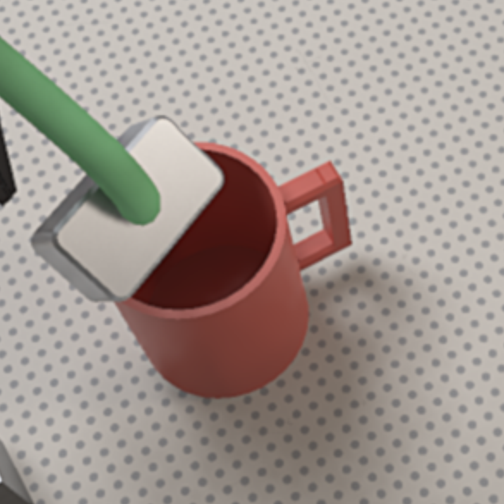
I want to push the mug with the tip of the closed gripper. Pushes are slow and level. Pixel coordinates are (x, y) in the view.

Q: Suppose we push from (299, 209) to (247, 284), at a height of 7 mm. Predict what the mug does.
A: It slides along with almost no turn.
